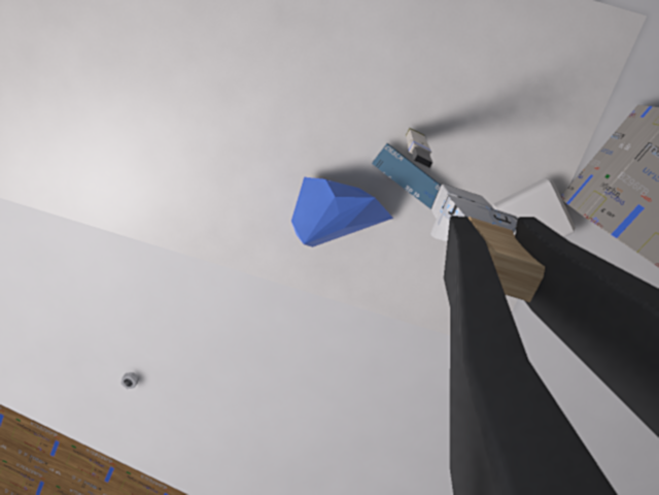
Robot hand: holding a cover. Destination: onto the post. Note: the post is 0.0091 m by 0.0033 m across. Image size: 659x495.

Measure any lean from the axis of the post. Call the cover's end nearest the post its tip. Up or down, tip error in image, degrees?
Up 2.6°

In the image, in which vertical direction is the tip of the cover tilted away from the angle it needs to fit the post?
Up

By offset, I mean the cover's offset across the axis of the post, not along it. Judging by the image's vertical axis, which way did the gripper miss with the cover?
Down

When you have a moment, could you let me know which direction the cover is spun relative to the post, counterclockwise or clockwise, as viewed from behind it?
Counterclockwise

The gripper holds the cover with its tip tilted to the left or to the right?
The tip is tilted to the left.

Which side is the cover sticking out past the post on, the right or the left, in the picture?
right

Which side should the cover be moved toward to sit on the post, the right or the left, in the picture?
left

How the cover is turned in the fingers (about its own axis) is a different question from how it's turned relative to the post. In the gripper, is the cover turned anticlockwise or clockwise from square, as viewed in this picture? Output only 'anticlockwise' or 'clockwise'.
clockwise

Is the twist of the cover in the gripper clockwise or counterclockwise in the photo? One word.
clockwise
